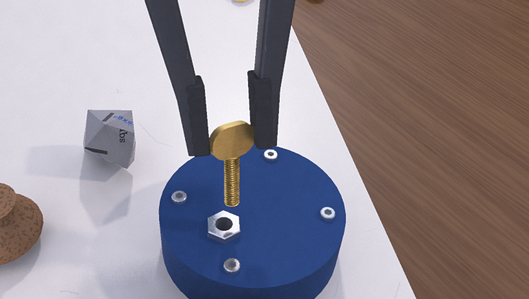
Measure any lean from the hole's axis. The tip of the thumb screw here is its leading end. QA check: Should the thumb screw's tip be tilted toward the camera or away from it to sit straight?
The tip should be tilted 15° away from the camera.

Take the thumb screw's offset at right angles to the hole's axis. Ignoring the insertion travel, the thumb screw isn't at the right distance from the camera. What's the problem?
It's too far from the camera.

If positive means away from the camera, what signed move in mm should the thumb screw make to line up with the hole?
-3 mm

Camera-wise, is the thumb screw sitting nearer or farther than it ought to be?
farther

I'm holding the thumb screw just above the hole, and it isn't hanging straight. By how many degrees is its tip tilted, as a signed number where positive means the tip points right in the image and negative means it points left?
2°

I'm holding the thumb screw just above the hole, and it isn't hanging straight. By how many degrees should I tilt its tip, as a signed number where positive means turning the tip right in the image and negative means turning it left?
-2°

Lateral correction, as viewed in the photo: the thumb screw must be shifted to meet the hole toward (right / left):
Left
